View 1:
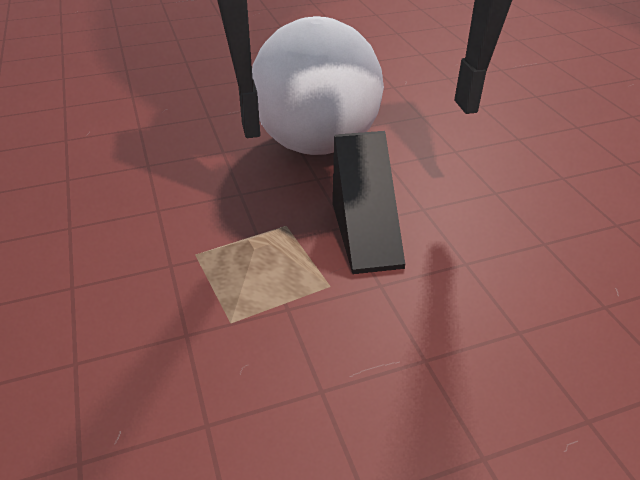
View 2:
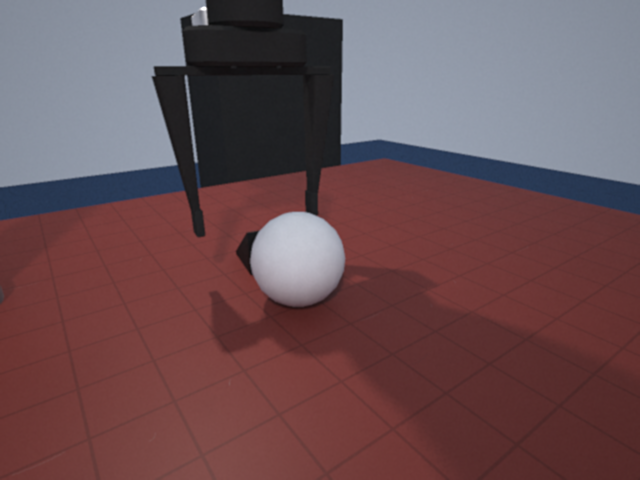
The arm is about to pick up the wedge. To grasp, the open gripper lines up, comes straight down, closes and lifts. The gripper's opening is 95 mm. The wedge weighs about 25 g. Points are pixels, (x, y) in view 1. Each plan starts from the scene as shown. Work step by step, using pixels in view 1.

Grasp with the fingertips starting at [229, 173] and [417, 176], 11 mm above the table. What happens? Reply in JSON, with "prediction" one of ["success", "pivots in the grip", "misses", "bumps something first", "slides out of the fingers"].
Way in: clear.
The fingers overlap it by 29 mm from their tips.
They meet a corner or a slope.
That's too steep for friction to hold.
Answer: {"prediction": "slides out of the fingers"}

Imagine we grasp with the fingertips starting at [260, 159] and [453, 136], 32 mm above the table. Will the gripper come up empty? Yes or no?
Way in: clear.
The fingers overlap it by 9 mm from their tips.
Width at the pads: 23 mm
Once gripped, the pads press on it head-on.
Weight: about 25 g
Center of mass: [364, 201], 17 mm horizontally from the middle of where it's gripped
The pads can hold that.
Answer: No

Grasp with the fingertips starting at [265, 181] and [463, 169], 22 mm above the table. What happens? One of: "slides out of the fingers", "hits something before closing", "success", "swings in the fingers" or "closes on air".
Way in: clear.
The fingers overlap it by 17 mm from their tips.
Width at the pads: 23 mm
Once gripped, the pads press on it head-on.
Weight: about 25 g
Center of mass: [364, 201], 10 mm horizontally from the middle of where it's gripped
The pads can hold that.
Answer: success

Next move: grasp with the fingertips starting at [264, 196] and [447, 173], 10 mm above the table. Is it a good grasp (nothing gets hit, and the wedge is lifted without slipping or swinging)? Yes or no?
Way in: clear.
The fingers overlap it by 30 mm from their tips.
Width at the pads: 23 mm
Once gripped, the pads press on it head-on.
Weight: about 25 g
Center of mass: [364, 201], 17 mm horizontally from the middle of where it's gripped
The pads can hold that.
Answer: Yes

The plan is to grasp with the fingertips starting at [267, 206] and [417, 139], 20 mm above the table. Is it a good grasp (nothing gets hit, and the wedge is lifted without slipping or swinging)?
Way in: clear.
The fingers overlap it by 21 mm from their tips.
They meet a corner or a slope.
That's too steep for friction to hold.
Answer: No

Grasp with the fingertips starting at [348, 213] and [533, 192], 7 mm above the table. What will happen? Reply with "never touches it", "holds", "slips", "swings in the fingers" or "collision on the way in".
Way in: a finger hits the wedge at [345, 159].
Answer: collision on the way in

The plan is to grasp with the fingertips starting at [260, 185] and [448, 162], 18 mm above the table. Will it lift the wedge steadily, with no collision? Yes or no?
Way in: clear.
The fingers overlap it by 22 mm from their tips.
Width at the pads: 23 mm
Once gripped, the pads press on it head-on.
Weight: about 25 g
Center of mass: [364, 201], 17 mm horizontally from the middle of where it's gripped
The pads can hold that.
Answer: Yes

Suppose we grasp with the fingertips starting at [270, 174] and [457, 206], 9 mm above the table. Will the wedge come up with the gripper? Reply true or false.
Way in: clear.
The fingers overlap it by 31 mm from their tips.
Width at the pads: 27 mm
Once gripped, the pads press on it about 10° from head-on.
Weight: about 25 g
Center of mass: [364, 201], 16 mm horizontally from the middle of where it's gripped
The pads can hold that.
Answer: true
